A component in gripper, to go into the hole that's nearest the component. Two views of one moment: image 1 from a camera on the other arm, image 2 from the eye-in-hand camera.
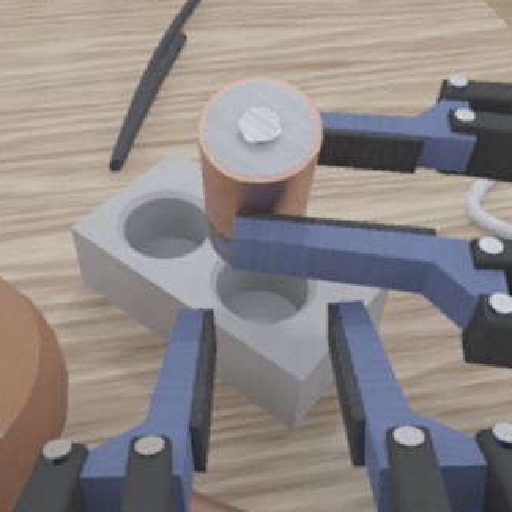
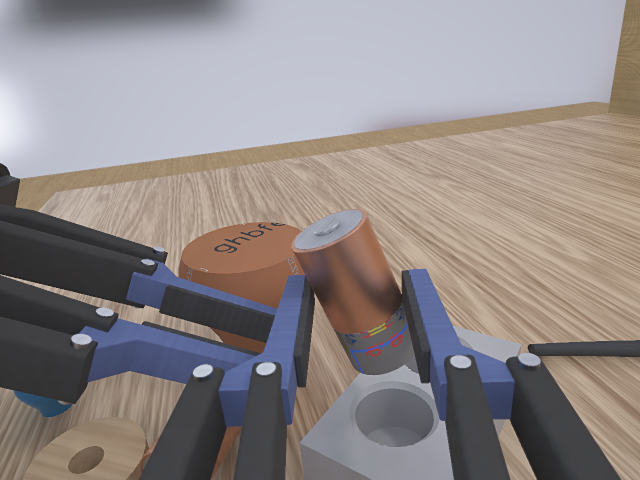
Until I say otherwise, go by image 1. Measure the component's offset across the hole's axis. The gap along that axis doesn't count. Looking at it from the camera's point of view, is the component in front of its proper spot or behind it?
front
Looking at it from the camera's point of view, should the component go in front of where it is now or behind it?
behind
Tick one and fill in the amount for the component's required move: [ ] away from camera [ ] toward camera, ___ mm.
Away from camera, 2.1 mm
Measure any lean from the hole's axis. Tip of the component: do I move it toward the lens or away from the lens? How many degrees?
Toward the lens, 20°
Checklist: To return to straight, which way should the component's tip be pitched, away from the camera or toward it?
The tip should be pitched 20° toward the camera.
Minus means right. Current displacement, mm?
3.7 mm
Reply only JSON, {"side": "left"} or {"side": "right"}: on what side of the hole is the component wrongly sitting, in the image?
{"side": "left"}
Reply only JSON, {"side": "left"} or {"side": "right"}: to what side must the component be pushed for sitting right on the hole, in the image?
{"side": "right"}
